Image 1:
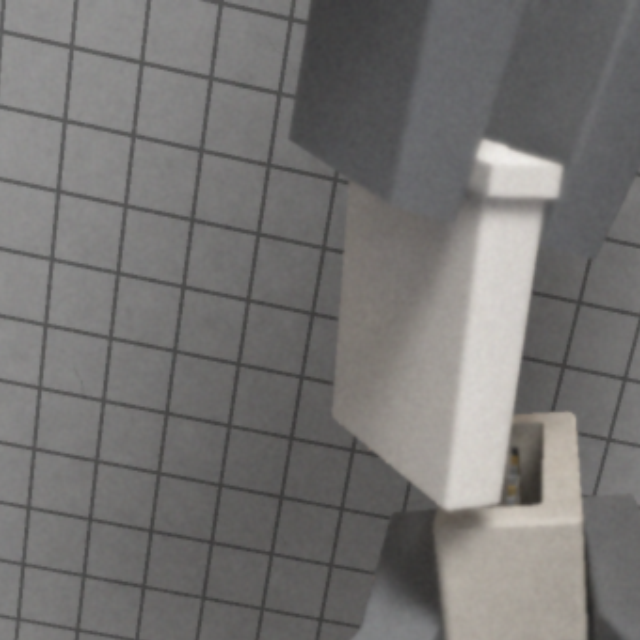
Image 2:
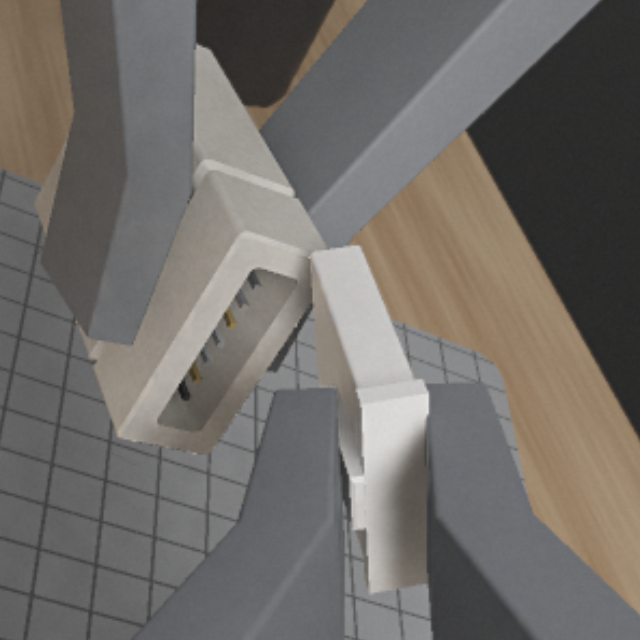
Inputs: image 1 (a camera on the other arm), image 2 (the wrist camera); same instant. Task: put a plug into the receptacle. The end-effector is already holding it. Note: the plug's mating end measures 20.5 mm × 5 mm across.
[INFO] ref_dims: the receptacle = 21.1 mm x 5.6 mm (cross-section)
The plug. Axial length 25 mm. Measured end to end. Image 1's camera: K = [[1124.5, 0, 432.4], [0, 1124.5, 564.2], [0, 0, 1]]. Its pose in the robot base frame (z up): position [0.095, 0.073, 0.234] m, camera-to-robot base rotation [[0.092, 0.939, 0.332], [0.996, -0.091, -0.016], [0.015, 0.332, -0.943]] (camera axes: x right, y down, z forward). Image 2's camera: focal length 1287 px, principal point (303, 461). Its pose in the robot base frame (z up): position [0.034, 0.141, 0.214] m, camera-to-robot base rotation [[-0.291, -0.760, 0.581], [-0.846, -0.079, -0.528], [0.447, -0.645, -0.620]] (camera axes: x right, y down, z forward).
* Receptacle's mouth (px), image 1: (511, 461)
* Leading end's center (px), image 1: (409, 459)
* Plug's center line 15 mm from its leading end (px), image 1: (429, 277)
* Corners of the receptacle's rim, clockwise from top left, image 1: (486, 424), (543, 421), (543, 505), (473, 508)
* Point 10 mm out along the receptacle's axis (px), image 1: (504, 351)
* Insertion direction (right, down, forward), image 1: [0.09, 0.90, 0.43]
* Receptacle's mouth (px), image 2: (225, 354)
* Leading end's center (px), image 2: (339, 335)
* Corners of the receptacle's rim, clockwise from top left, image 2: (254, 265), (300, 280), (199, 433), (154, 424)
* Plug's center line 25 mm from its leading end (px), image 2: (397, 499)
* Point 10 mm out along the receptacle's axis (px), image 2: (256, 420)
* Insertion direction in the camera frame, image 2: [-0.33, -0.69, 0.64]
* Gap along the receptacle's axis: 4 mm
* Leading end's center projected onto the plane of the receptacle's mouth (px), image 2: (327, 313)
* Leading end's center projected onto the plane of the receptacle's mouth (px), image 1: (413, 499)
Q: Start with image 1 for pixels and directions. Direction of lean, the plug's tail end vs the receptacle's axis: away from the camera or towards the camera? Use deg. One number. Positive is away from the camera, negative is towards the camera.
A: -1.8
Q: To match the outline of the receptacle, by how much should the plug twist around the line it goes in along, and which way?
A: Clockwise, 34.8°.
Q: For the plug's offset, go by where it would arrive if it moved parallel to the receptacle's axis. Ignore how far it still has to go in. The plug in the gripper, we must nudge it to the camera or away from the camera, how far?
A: Away from the camera, 7 mm.
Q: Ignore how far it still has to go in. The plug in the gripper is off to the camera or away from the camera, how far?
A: To the camera, 7 mm.
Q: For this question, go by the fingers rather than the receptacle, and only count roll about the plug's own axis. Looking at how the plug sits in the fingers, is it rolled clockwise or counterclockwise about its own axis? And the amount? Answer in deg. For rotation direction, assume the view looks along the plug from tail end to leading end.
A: Clockwise, 0.1°
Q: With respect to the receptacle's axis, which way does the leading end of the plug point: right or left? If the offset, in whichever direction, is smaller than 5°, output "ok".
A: Left
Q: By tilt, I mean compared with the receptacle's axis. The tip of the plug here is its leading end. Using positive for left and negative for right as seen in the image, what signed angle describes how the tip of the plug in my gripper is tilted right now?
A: 11.4°
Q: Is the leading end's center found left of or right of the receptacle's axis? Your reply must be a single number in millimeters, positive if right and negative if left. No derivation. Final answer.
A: -9
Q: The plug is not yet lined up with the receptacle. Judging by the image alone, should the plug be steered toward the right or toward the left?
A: Toward the right
